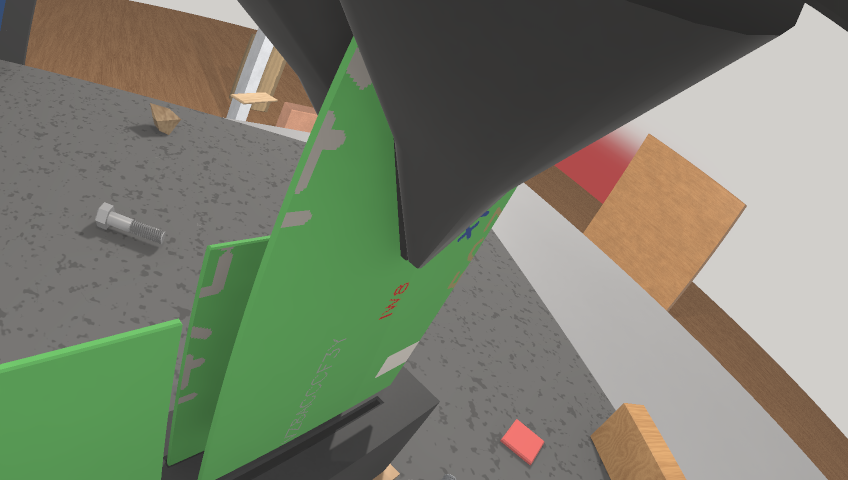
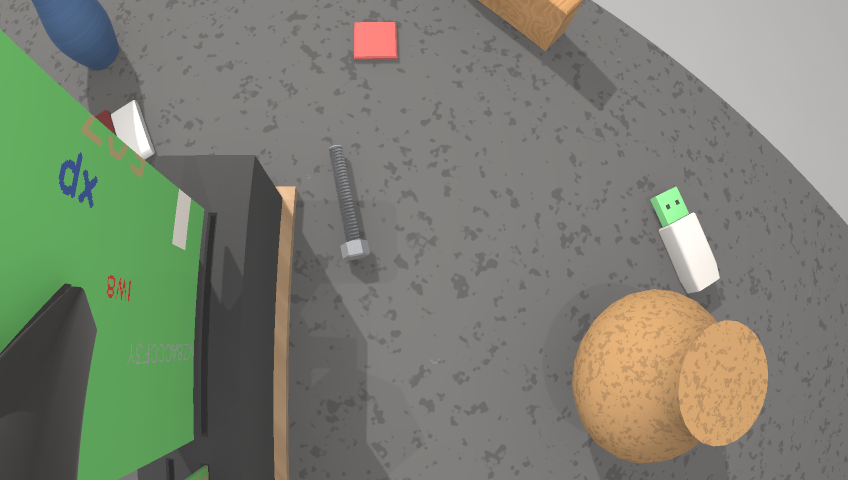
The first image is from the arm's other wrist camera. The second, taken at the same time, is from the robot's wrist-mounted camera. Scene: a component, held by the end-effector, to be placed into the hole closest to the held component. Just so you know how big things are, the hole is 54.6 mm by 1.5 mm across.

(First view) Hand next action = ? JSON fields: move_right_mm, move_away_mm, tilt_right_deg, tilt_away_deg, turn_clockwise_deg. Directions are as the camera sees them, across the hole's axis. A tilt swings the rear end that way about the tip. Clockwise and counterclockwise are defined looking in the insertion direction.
{"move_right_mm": 0.2, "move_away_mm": 0.0, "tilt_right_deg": 0, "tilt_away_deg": 0, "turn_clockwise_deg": 0}
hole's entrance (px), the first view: (300, 446)
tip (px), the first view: (308, 429)
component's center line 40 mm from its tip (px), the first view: (387, 284)
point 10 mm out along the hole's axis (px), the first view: (313, 421)
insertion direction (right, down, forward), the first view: [-0.44, 0.79, 0.42]
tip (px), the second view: (193, 323)
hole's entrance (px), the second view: (204, 324)
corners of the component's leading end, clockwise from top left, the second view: (200, 214), (204, 214), (194, 433), (190, 433)
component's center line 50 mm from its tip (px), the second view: (62, 307)
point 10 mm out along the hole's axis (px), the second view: (188, 322)
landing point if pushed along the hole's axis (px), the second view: (203, 324)
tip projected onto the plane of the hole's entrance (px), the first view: (299, 445)
